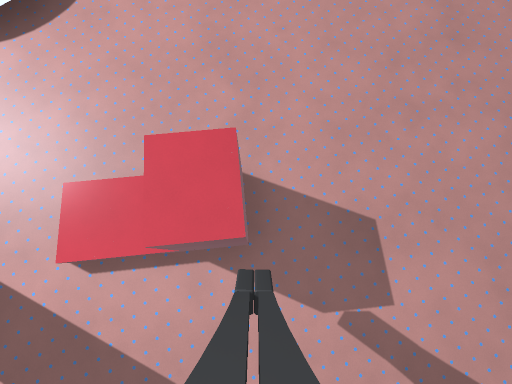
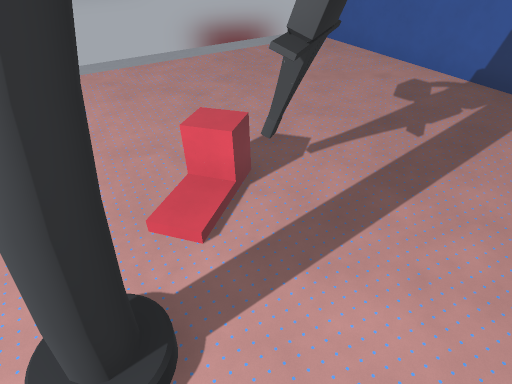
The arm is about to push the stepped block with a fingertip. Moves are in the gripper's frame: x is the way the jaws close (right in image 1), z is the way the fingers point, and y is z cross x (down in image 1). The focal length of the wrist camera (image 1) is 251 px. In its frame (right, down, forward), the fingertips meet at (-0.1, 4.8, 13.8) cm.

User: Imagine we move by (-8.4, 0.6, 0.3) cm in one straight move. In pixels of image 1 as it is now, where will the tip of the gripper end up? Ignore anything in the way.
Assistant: (104, 284)

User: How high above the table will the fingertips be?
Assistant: 4.5 cm

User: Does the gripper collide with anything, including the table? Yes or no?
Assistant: No
